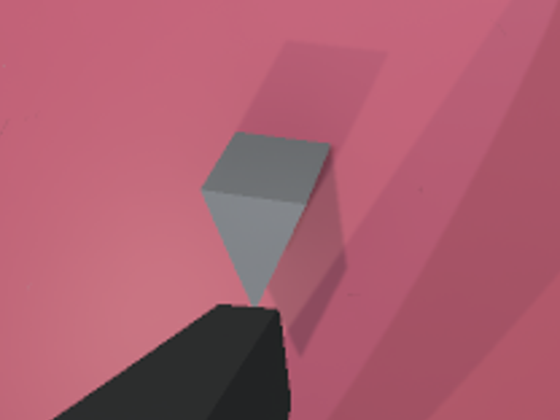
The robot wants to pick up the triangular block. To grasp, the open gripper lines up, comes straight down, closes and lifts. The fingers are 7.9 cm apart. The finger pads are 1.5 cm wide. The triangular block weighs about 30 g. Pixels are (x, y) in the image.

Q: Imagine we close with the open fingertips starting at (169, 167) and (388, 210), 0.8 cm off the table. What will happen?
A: It's held firmly, and lifts cleanly.
